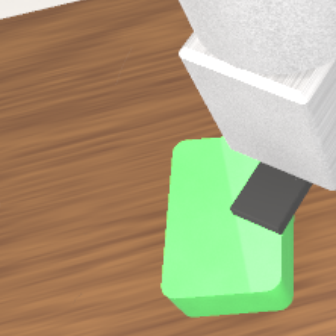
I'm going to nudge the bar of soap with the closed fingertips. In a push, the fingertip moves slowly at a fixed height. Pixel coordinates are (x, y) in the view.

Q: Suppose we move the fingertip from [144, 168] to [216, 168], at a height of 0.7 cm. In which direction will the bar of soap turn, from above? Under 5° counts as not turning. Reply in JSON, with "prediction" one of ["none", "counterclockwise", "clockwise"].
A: {"prediction": "clockwise"}
